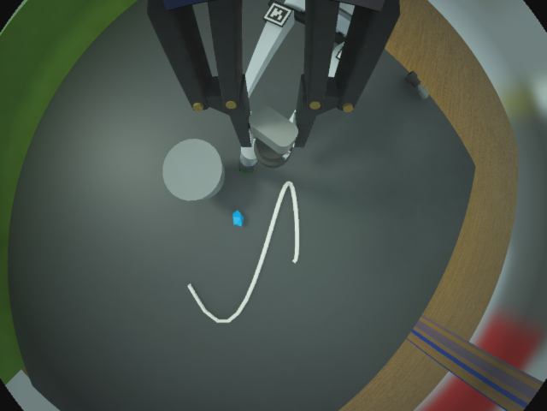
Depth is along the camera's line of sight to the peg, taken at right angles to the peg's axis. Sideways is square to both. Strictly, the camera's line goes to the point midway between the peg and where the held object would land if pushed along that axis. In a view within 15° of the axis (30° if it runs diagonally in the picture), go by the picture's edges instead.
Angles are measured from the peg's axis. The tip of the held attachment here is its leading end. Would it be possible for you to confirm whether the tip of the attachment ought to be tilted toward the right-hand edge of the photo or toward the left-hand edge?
It ought to be tilted toward the left-hand edge.
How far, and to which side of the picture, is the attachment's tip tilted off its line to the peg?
9° to the right
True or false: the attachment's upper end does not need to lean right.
false
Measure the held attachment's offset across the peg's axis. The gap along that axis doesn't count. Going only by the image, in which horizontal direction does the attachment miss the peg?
Rightward
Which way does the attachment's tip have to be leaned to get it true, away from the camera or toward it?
Toward
